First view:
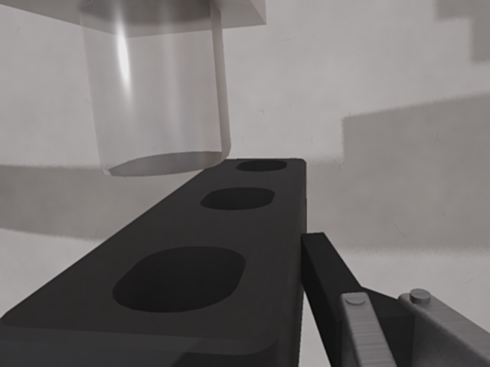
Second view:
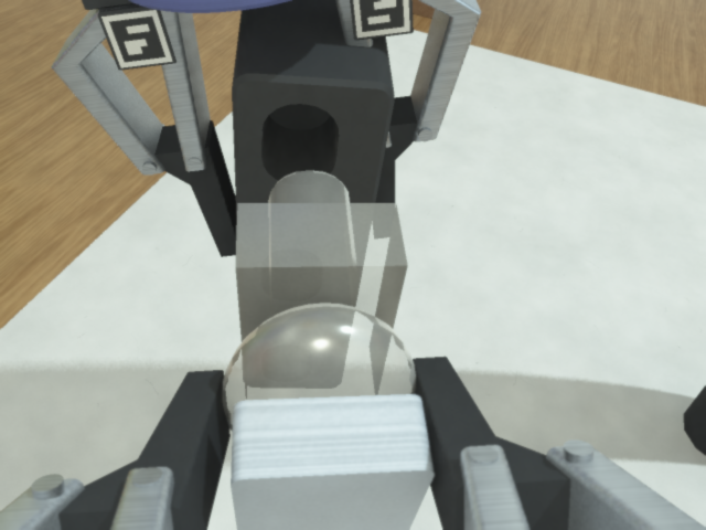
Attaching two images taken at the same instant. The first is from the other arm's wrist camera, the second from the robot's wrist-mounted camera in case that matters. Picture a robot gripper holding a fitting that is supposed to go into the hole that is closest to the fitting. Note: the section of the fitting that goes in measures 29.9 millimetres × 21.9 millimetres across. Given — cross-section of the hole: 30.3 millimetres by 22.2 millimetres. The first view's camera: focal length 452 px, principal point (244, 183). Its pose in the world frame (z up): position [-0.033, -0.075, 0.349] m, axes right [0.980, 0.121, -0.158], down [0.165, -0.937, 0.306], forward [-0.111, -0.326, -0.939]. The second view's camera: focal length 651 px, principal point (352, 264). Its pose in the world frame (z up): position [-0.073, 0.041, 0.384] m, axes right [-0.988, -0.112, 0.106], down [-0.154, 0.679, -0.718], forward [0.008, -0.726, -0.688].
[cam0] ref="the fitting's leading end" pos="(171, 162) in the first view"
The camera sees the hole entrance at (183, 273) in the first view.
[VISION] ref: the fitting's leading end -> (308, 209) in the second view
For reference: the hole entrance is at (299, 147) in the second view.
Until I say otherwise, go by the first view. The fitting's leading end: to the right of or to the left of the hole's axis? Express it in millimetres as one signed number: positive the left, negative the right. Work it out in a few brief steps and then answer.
Tip at (171, 162), hole at (183, 273)
Gap along the axis ≈ 20.5 mm
Pushed straight in, it lands at (177, 263)
Its miss has a component of 5.3 px to the left
Scale that way ≈ 5.22 px/mm
Offset = 5.3 / 5.22 = 1.0 mm
So: 1.0

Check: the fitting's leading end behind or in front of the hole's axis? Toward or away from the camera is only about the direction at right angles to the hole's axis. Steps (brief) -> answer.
The first view: tip at (171, 162), hole at (183, 273)
The second view: tip at (308, 209), hole at (299, 147)
Let g be the gap along the axis, d the offset away from the first view's camera, and s the offset to the right in the first view
s ≈ -1.0 mm
In the first view it looks 21.0 mm out along the axis: 0.92 g + 0.39 d = 21.0
In the second view it looks 17.0 mm out along the axis: 0.64 g + 0.74 d + 0.21 s = 17.0
Solving: g = 20.5 mm, d = 5.6 mm
So: behind

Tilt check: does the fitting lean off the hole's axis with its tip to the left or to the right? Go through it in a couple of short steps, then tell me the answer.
Tip at (171, 162)
20 mm back along its center line: (159, 53)
If it were straight, that would be at (163, 53)
The difference has a component of 4.2 px to the left
At about 5.6 px/mm, that's 4.2 / 5.6 = 0.8 mm
Its tail end leans asin(0.8 / 20) = 2° that way, so its tip points to the right
So: right

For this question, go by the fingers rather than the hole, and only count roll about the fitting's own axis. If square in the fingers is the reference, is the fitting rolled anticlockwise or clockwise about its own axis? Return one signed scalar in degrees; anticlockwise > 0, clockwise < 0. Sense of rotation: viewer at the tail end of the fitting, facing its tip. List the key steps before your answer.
Across its tip, its midline runs from (119, 164) to (224, 159)
Square in the fingers, that would run from (117, 165) to (225, 158)
So it's rolled about 5° clockwise
So: -5
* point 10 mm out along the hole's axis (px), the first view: (180, 222)
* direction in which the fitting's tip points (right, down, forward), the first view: [0.07, 0.98, 0.20]
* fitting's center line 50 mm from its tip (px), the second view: (317, 363)
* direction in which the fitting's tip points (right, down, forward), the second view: [-0.09, -0.77, 0.64]
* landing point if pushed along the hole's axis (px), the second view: (308, 160)

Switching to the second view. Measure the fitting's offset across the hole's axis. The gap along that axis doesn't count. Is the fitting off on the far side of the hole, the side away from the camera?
Yes

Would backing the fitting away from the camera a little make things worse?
Yes
